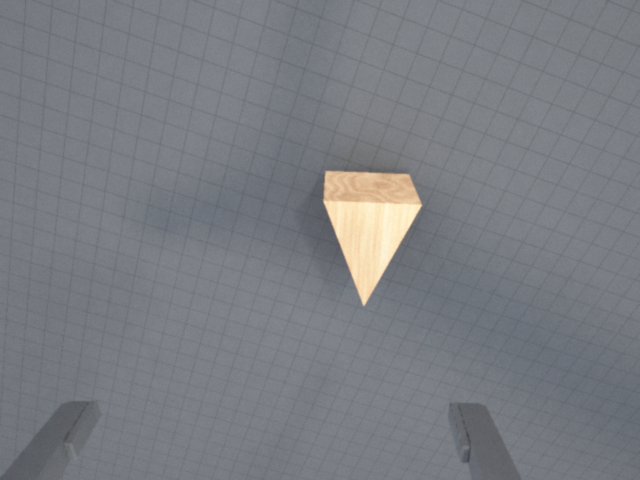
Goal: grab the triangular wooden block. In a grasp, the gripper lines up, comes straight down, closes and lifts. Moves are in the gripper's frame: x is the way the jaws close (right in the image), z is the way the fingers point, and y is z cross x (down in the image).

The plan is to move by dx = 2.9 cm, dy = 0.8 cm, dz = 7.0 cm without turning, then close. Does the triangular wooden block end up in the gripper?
Yes.

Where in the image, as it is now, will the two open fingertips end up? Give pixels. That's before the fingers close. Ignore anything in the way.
(250, 292) and (483, 291)

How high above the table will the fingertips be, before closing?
2.8 cm

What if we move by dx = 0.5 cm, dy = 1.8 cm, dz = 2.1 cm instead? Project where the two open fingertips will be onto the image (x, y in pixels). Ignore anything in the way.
(156, 401) and (446, 403)

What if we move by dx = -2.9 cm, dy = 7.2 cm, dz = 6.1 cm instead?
(130, 425) and (337, 427)
